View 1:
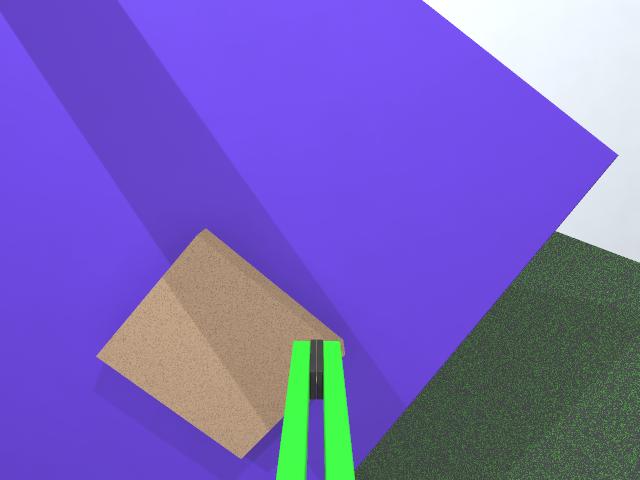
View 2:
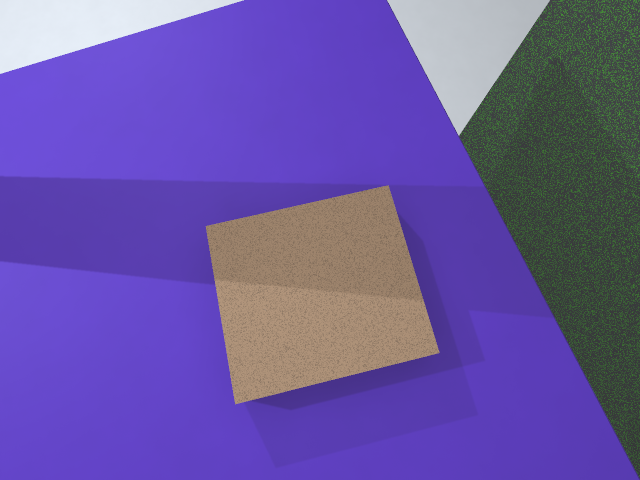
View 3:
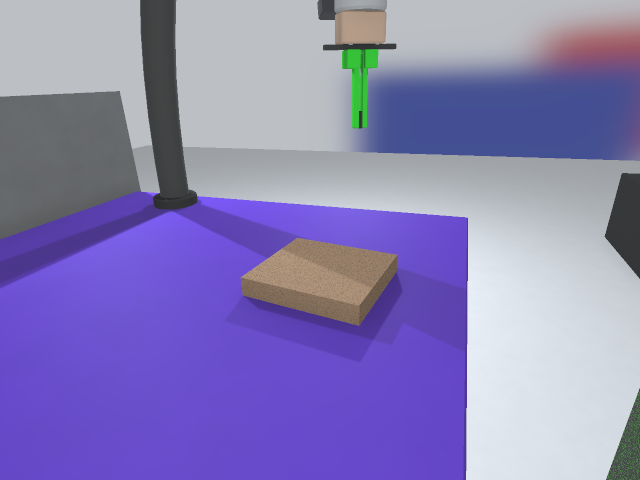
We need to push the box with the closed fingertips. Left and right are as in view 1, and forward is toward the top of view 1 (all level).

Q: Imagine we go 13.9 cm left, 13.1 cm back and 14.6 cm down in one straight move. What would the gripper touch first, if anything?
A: Nothing
